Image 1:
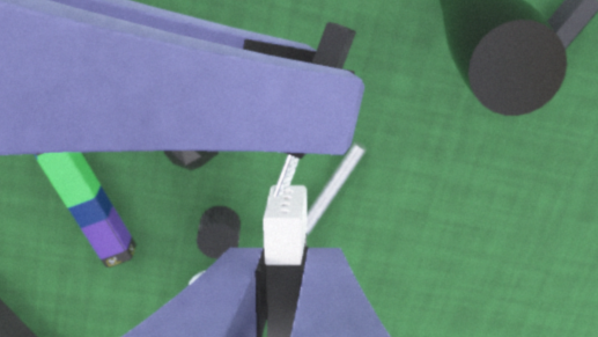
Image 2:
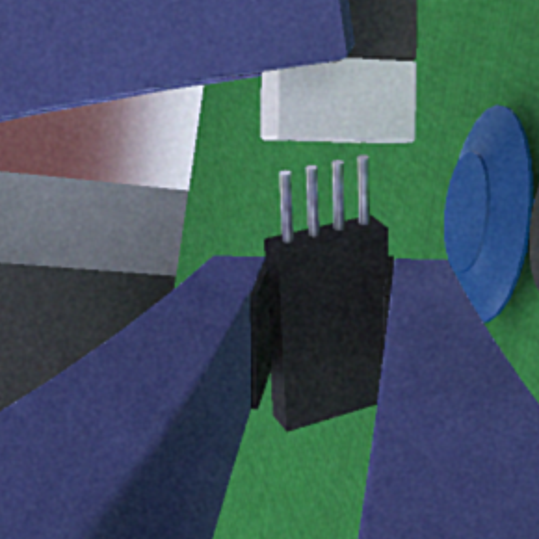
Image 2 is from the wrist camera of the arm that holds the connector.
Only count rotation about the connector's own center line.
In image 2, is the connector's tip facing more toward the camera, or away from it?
Toward

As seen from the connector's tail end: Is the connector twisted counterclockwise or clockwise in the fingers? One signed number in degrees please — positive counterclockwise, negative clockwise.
-30
